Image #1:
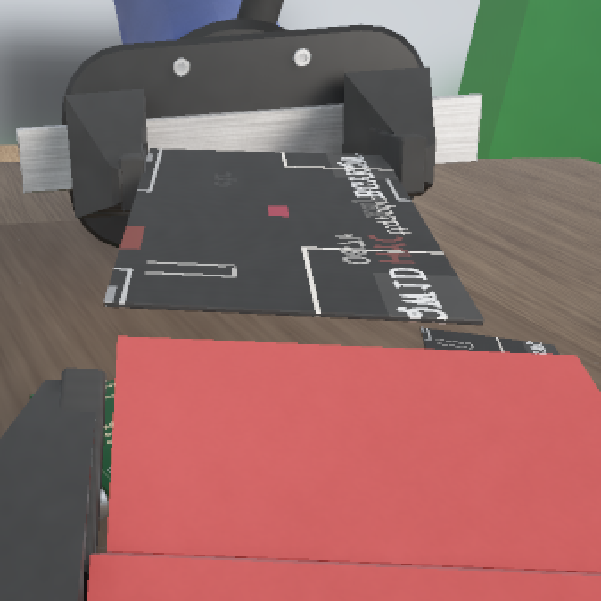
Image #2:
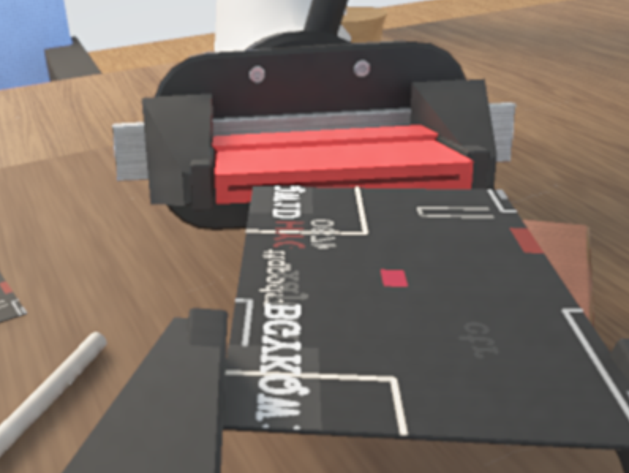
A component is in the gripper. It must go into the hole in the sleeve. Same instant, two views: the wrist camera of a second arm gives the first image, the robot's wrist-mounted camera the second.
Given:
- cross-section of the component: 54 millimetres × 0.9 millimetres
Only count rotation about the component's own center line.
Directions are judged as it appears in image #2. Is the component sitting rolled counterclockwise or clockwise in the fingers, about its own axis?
Counterclockwise

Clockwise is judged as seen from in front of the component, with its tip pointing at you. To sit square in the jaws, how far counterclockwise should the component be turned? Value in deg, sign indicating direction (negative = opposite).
4.8

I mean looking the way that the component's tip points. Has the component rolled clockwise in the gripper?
No

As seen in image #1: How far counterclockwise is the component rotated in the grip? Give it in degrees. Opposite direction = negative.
-4.8
